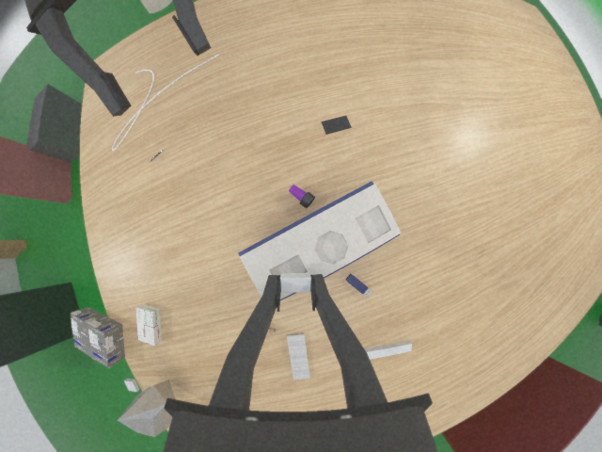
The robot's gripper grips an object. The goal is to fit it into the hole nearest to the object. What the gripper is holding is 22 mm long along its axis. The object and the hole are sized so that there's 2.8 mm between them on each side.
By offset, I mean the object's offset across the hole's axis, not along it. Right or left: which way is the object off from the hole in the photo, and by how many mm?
Right, 6 mm

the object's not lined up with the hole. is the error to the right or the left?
to the right

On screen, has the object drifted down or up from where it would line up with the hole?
Down

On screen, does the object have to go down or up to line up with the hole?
Up

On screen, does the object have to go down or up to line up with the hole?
Up

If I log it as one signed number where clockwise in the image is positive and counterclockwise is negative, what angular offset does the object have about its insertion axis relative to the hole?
28°

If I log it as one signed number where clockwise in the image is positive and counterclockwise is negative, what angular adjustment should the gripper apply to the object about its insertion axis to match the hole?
-28°
